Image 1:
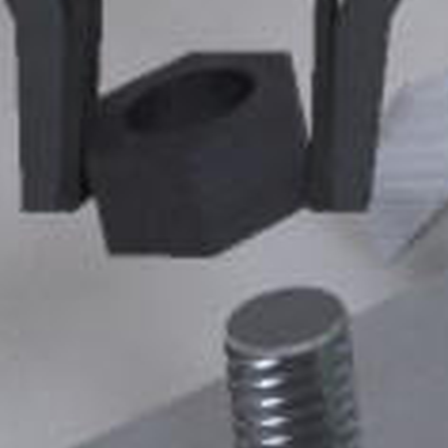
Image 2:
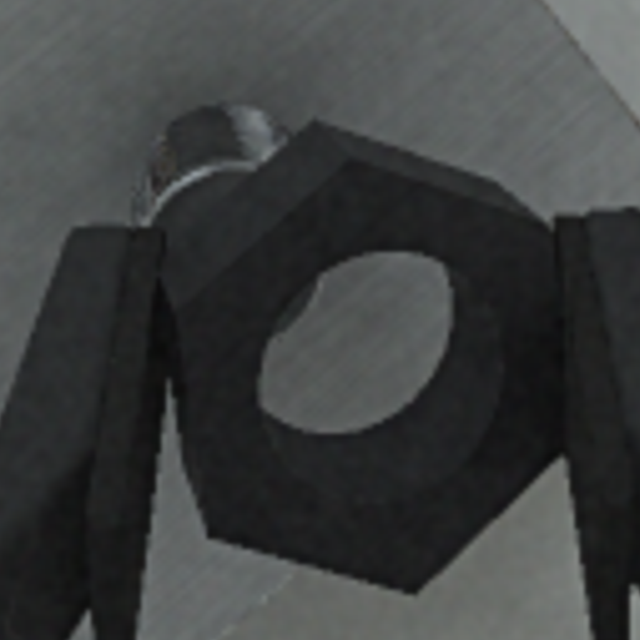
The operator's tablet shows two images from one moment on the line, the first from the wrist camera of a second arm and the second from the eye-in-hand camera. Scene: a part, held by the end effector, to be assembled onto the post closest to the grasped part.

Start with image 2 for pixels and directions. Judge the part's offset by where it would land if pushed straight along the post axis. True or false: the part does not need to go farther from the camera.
True
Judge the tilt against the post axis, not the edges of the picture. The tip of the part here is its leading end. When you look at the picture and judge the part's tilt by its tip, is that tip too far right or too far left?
The tip is too far left.
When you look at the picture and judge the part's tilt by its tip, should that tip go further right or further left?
The tip should go further right.
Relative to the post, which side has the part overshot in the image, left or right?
Right
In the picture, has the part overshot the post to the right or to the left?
It has overshot to the right.
